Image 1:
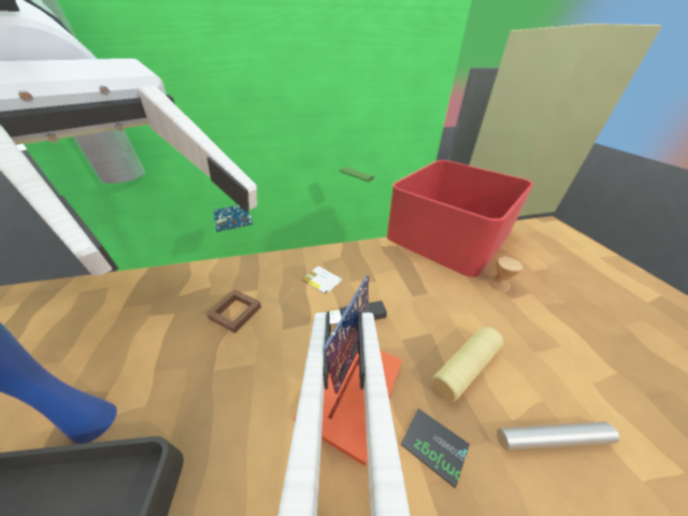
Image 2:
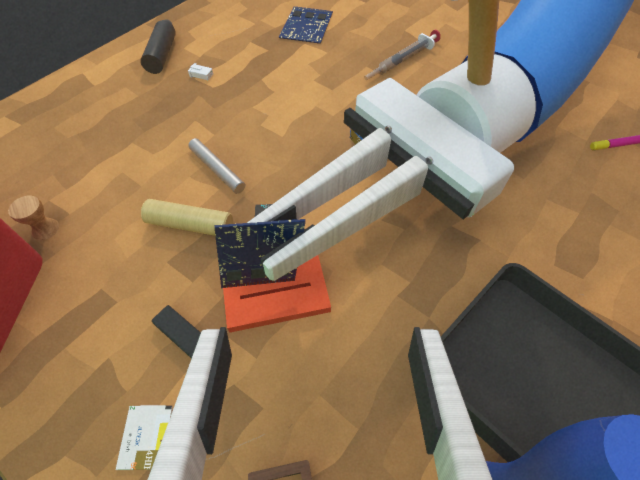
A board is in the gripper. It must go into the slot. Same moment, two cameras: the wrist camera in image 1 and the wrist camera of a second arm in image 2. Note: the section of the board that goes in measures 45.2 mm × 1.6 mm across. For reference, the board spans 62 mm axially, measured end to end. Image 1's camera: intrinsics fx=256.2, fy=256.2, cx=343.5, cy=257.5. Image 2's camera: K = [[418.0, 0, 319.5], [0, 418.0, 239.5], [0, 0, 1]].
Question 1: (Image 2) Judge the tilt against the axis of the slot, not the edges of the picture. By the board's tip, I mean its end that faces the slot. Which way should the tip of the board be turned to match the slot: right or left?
Right
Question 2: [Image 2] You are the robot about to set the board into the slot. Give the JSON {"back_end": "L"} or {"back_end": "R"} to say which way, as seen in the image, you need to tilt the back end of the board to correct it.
{"back_end": "L"}
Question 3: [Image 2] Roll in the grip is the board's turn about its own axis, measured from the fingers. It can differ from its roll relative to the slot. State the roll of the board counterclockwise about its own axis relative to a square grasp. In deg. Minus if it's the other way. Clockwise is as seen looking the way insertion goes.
-28
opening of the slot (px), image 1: (346, 383)
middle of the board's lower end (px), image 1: (352, 360)
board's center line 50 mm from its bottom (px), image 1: (349, 321)
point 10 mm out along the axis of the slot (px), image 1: (346, 376)
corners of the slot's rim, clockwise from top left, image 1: (359, 354), (362, 355), (331, 419), (327, 417)
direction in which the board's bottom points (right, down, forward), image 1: [0.06, 0.69, 0.72]
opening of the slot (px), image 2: (275, 290)
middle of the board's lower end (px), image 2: (258, 283)
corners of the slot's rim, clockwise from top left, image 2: (239, 295), (310, 282), (310, 285), (240, 299)
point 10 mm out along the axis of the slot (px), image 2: (274, 283)
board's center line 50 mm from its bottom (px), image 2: (260, 237)
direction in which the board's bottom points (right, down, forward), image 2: [-0.14, 0.57, 0.81]
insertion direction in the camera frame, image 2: [0.00, 0.55, 0.84]
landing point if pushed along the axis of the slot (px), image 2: (261, 293)
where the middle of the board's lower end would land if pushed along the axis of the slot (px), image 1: (352, 371)
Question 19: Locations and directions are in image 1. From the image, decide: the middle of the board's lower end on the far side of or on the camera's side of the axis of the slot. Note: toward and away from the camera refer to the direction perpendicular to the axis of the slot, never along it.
far side
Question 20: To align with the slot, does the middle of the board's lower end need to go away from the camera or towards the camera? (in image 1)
towards
